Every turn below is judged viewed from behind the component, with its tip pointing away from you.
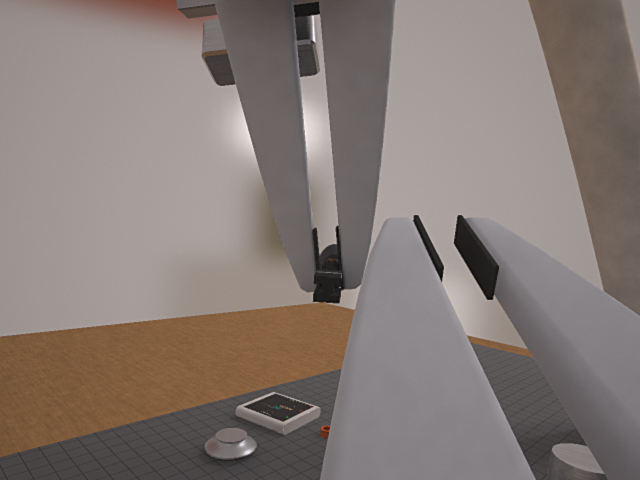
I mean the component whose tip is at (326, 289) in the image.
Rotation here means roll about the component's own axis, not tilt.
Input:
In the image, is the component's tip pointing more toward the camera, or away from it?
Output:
Toward
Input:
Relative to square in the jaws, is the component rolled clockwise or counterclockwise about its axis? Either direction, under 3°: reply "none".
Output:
Counterclockwise
